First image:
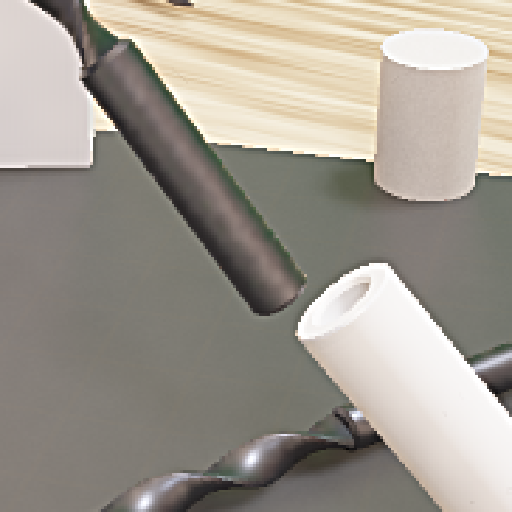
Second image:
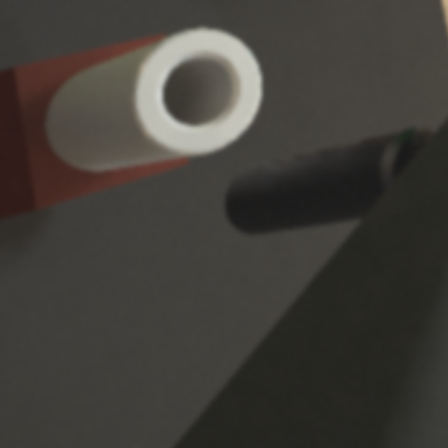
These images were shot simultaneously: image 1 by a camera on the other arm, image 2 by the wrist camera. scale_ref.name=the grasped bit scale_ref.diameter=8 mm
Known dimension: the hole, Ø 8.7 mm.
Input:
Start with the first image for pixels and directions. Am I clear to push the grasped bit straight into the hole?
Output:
No. Tilt the grasped bit's back end 3° left, pivoting on its leading end. Move the grasped bit 5.8 mm right and 13.2 mm away from the camera. Then guide it straight in.
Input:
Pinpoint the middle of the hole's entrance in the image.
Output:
(341, 300)
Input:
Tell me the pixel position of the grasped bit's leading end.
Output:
(283, 299)
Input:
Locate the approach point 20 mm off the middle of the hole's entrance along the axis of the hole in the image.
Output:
(250, 189)
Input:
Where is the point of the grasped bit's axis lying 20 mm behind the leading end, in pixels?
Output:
(191, 174)
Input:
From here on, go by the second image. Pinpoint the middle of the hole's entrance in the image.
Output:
(200, 90)
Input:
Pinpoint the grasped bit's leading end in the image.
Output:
(255, 199)
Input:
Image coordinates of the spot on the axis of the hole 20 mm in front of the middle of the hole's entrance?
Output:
(260, 73)
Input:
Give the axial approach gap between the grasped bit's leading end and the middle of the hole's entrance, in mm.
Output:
9.6
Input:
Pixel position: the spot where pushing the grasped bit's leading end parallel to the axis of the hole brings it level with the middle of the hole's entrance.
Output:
(226, 202)
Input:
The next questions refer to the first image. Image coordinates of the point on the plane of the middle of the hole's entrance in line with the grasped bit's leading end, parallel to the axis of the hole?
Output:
(329, 354)
